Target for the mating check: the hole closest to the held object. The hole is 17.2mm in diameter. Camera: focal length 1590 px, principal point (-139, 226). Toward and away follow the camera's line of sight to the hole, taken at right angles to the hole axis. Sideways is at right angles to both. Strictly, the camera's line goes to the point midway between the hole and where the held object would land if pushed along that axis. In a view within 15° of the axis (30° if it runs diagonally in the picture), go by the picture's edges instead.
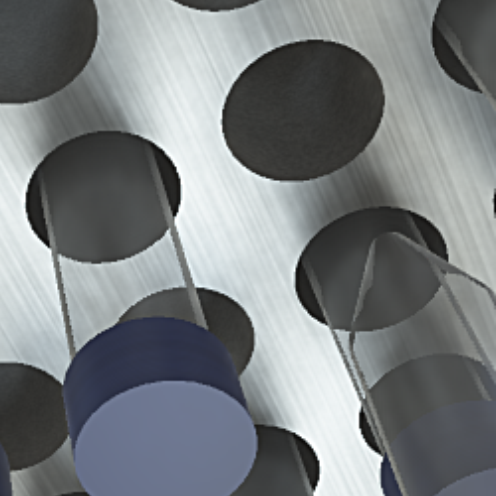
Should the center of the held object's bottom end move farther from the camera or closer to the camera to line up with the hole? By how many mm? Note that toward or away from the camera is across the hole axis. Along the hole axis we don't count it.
Closer, 1.6 mm
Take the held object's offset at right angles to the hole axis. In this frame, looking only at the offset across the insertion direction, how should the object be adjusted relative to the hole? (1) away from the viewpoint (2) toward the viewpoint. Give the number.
2
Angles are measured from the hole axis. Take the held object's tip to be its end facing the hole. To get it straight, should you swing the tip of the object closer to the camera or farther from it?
farther
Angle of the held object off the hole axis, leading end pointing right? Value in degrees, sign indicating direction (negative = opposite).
+2
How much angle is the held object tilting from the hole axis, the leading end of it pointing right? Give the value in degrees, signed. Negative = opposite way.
+2
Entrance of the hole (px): (302, 112)
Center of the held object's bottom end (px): (388, 245)
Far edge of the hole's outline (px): (332, 172)
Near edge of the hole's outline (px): (271, 50)
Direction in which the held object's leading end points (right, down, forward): [-0.01, -0.62, 0.79]
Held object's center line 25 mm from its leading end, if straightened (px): (475, 417)
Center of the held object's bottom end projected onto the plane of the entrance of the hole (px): (323, 117)
